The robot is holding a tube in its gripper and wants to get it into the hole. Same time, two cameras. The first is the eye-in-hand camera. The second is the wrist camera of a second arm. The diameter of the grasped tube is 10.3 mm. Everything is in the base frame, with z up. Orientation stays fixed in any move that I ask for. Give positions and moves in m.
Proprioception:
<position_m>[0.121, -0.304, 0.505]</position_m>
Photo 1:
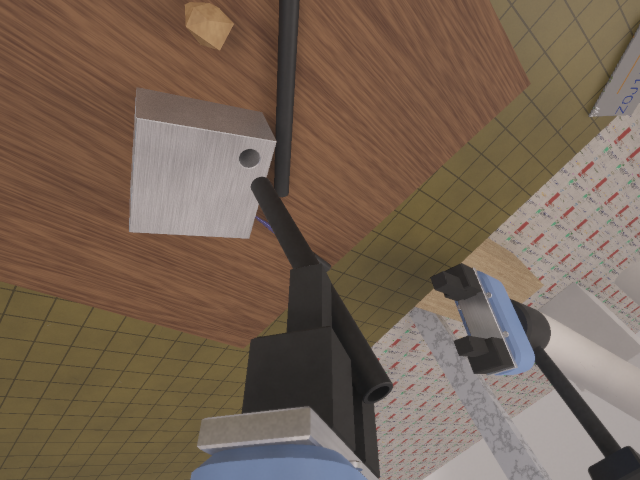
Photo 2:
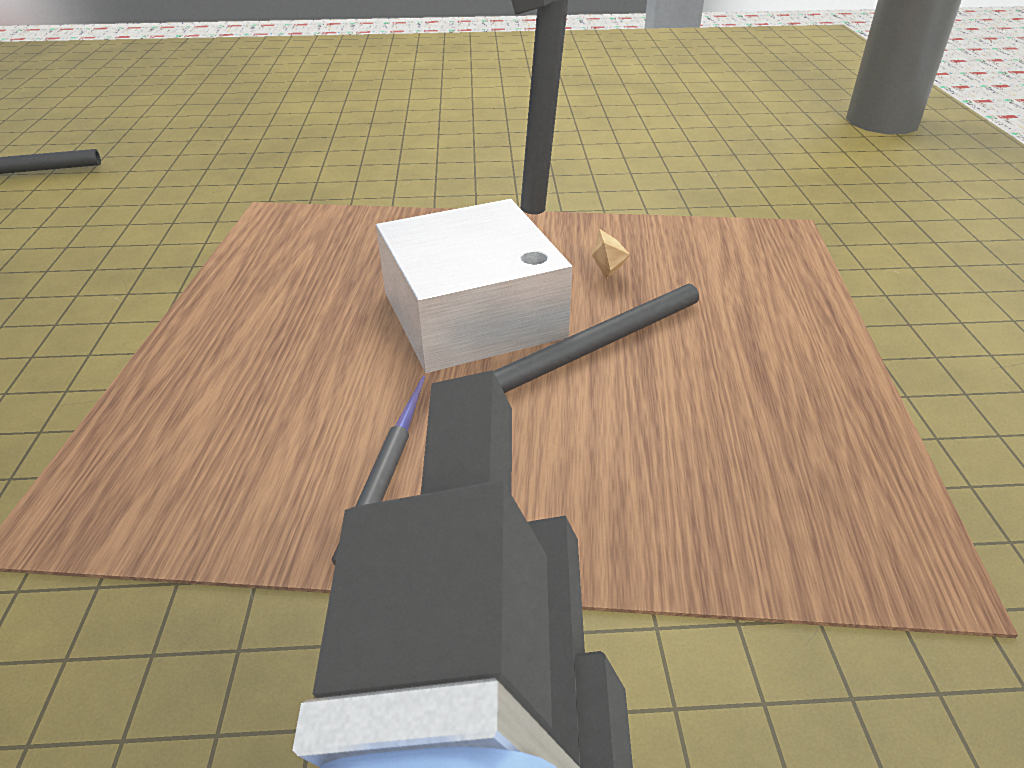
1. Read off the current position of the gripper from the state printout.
[0.121, -0.304, 0.505]

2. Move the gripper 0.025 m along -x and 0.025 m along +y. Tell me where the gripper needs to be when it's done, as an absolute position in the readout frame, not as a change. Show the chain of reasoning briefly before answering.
Now at [0.121, -0.304, 0.505]
Move by [-0.025, 0.025, 0.000]
x: 0.121 - 0.025 = 0.096
y: -0.304 + 0.025 = -0.279
z: 0.505 + 0.000 = 0.505
Answer: [0.096, -0.279, 0.505]
